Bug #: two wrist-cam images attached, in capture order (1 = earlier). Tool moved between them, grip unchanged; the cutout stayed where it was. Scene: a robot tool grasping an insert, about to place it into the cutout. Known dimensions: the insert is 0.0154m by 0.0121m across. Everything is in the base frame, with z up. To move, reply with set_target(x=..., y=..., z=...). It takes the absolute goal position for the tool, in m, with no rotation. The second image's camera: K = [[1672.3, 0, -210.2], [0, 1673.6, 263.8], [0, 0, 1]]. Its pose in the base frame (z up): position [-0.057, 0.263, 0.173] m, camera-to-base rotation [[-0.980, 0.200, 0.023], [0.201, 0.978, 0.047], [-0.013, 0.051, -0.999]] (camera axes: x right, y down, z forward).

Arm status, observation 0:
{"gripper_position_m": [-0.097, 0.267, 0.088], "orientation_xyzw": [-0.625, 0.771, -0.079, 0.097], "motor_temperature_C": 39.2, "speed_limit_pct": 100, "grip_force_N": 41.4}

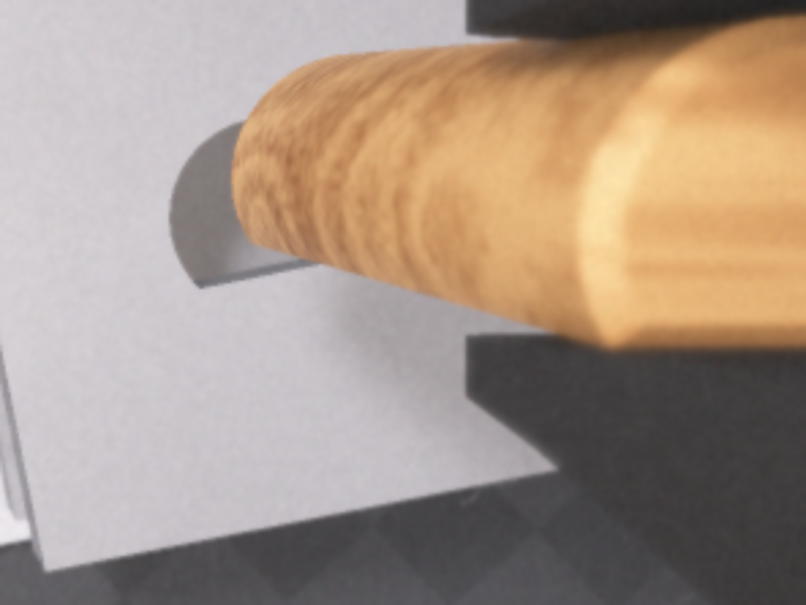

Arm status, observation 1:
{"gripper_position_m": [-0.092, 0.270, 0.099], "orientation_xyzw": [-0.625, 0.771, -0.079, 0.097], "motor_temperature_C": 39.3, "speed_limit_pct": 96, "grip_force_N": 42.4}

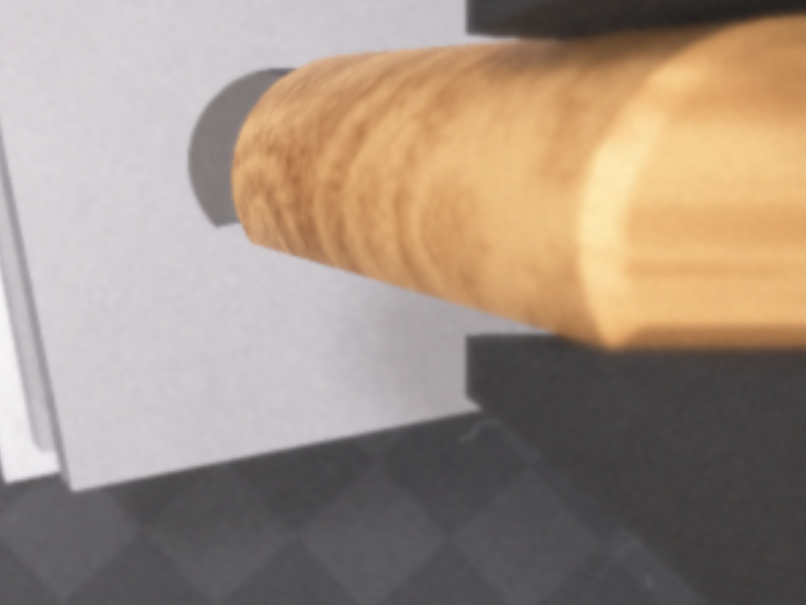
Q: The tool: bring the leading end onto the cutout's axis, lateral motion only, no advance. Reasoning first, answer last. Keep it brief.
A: Now at [-0.092, 0.270, 0.099]
Move by [-0.006, 0.000, 0.000]
x: -0.092 - 0.006 = -0.098
y: 0.270 + 0.000 = 0.270
z: 0.099 + 0.000 = 0.099
Answer: set_target(x=-0.098, y=0.270, z=0.099)

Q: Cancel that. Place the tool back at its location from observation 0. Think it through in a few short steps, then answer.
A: Now at [-0.092, 0.270, 0.099]
Move by [-0.005, -0.003, -0.011]
x: -0.092 - 0.005 = -0.097
y: 0.270 - 0.003 = 0.267
z: 0.099 - 0.011 = 0.088
Answer: set_target(x=-0.097, y=0.267, z=0.088)

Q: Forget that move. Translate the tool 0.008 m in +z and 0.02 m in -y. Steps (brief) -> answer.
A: Now at [-0.092, 0.270, 0.099]
Move by [0.000, -0.020, 0.008]
x: -0.092 + 0.000 = -0.092
y: 0.270 - 0.020 = 0.250
z: 0.099 + 0.008 = 0.107
Answer: set_target(x=-0.092, y=0.250, z=0.107)
